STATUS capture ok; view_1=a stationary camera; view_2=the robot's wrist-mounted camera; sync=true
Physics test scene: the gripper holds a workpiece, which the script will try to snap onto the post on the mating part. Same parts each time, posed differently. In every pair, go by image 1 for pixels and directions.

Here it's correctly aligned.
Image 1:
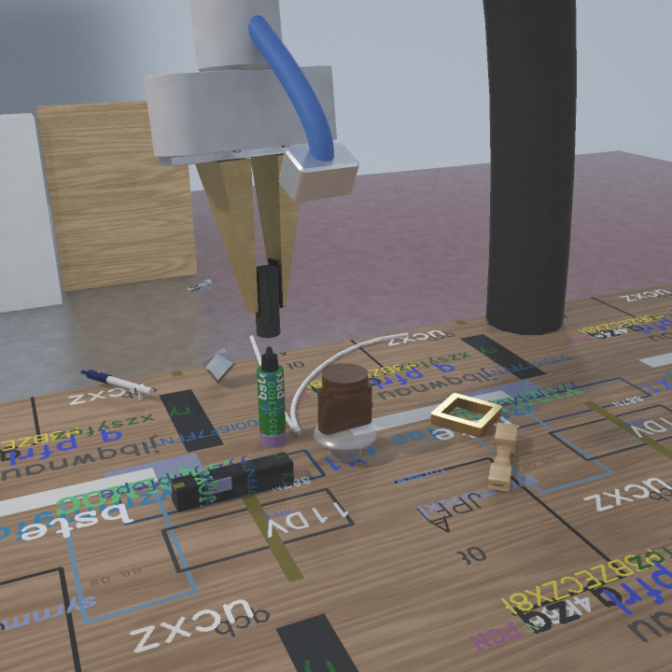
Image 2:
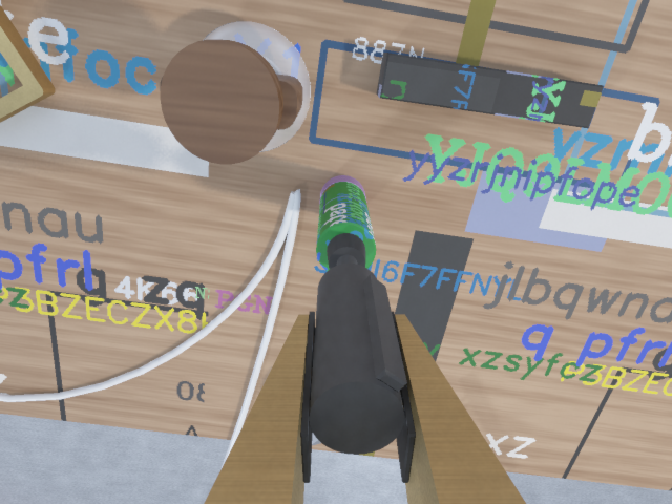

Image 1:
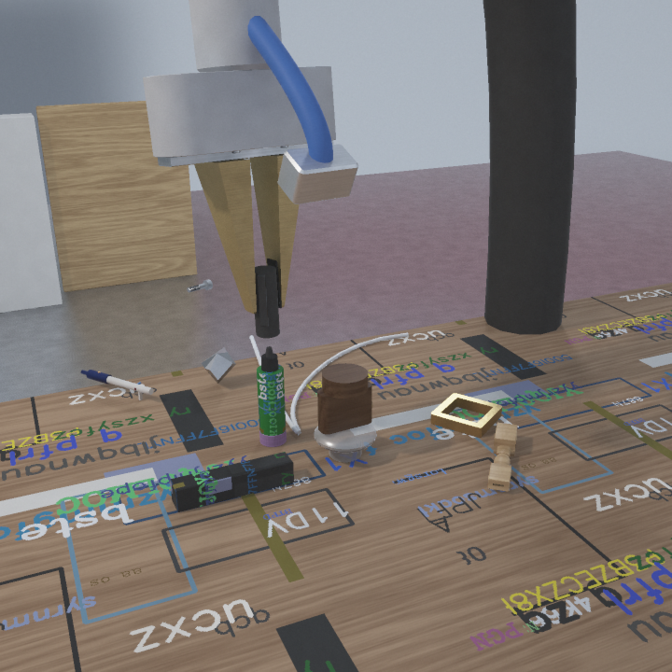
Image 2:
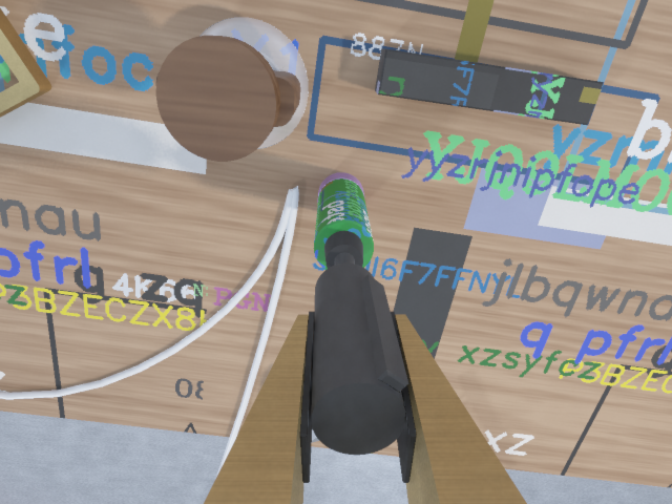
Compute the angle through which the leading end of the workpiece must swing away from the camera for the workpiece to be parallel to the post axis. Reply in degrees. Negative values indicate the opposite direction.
-0.6

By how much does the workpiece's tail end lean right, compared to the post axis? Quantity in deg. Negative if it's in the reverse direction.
-1.1

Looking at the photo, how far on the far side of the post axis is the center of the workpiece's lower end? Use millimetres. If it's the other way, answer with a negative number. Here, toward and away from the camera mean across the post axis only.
+0.5
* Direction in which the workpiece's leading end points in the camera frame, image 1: [0.03, 0.92, 0.40]
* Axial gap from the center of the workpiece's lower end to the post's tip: 10.2 mm
